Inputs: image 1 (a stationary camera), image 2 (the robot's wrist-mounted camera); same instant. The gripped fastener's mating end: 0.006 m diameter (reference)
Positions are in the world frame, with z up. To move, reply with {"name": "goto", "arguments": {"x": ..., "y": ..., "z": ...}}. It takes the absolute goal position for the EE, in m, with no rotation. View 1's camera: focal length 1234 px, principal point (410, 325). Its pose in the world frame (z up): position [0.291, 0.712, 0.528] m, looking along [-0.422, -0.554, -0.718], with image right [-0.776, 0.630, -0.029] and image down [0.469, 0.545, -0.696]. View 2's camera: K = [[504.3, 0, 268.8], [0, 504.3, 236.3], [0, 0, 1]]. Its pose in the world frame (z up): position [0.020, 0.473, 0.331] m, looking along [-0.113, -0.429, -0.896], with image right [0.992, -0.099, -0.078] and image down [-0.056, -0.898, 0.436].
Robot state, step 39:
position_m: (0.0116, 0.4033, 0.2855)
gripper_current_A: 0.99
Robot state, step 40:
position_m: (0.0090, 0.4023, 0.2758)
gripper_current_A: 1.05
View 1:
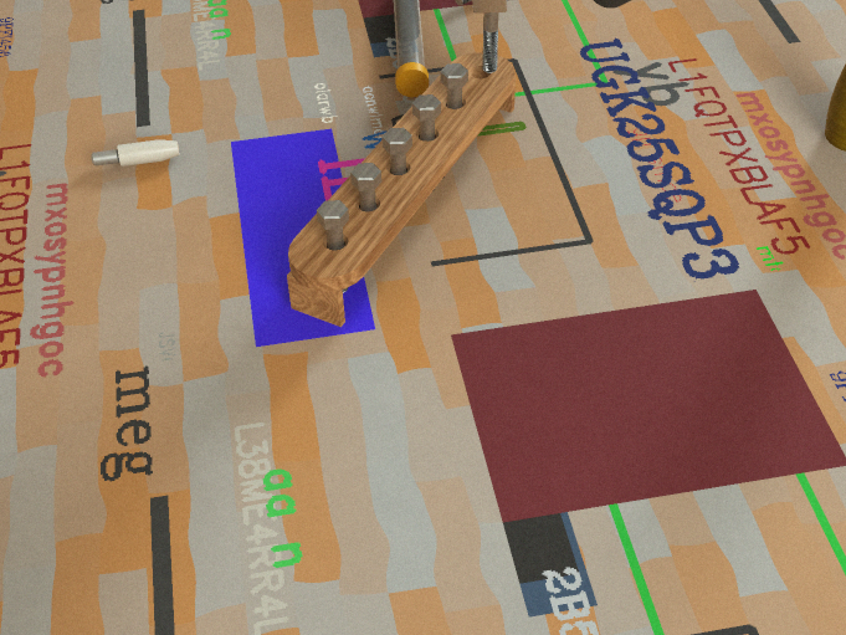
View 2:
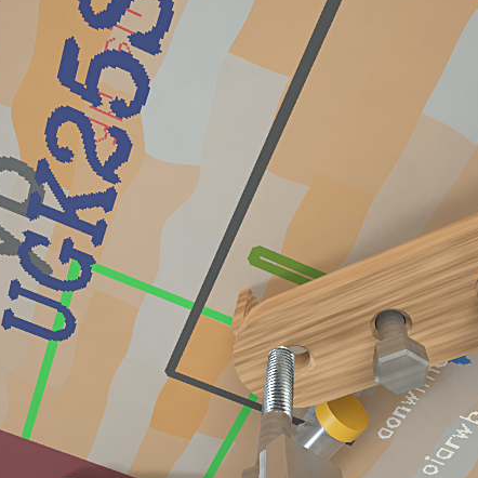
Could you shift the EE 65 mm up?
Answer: {"name": "goto", "arguments": {"x": 0.0090, "y": 0.4023, "z": 0.3408}}
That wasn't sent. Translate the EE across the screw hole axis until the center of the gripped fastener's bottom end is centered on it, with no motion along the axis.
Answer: {"name": "goto", "arguments": {"x": 0.0118, "y": 0.3996, "z": 0.2758}}
